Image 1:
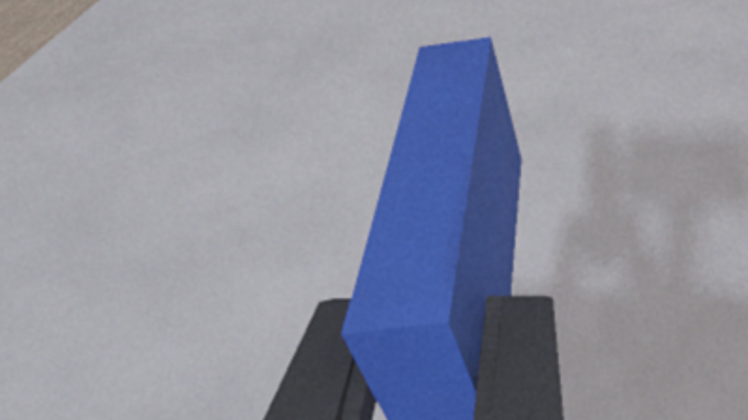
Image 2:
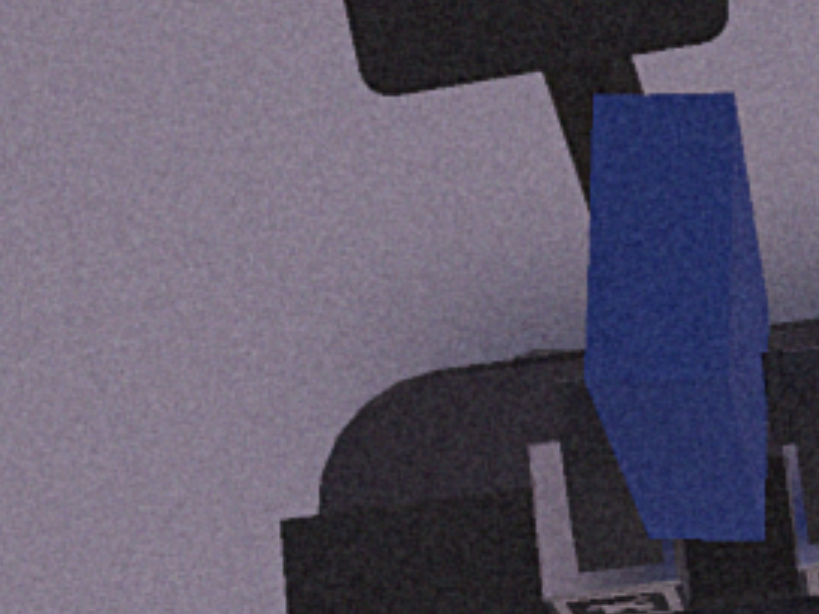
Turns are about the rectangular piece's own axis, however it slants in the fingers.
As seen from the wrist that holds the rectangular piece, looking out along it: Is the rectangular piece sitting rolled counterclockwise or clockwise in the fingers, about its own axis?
counterclockwise
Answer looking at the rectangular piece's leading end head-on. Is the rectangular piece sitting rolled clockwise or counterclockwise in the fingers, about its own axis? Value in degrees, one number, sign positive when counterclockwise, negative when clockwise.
-8
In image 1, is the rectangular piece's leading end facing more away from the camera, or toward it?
away
